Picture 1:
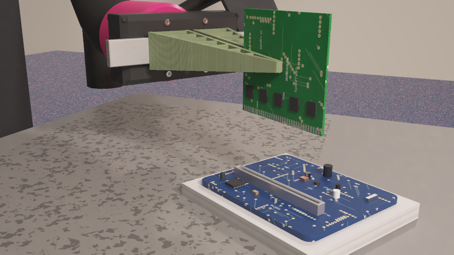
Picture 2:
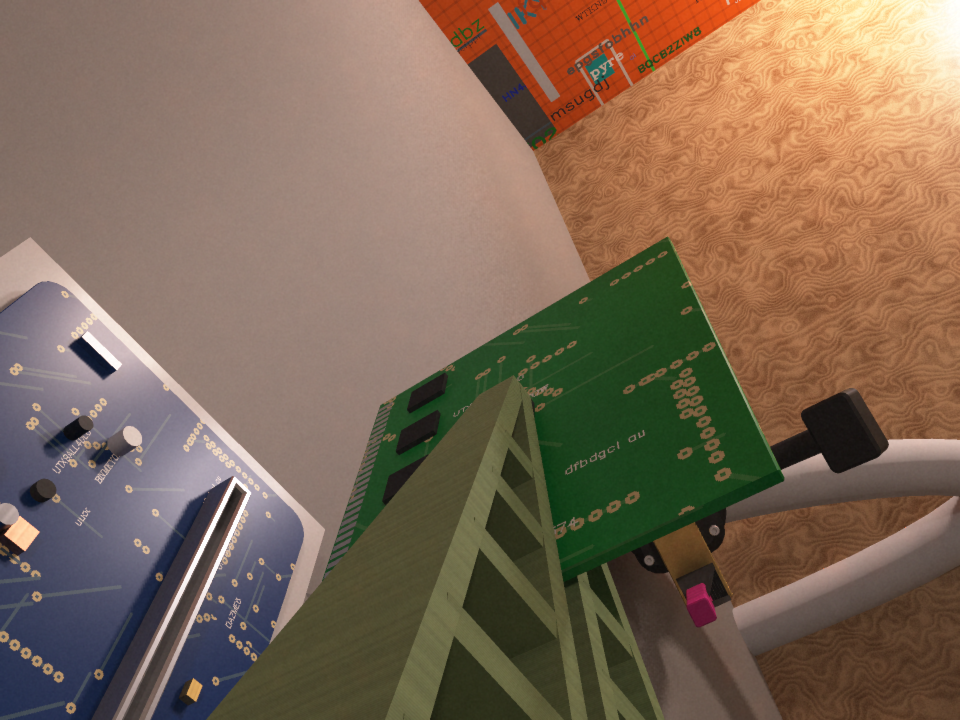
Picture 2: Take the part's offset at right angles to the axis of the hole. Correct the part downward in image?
Yes
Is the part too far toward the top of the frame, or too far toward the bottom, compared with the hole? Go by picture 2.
Too far toward the top
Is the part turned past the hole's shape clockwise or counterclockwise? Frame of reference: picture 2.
clockwise
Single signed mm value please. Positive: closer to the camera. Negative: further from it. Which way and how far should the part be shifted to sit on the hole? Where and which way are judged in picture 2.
-1
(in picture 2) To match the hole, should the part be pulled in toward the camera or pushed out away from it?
Pushed out
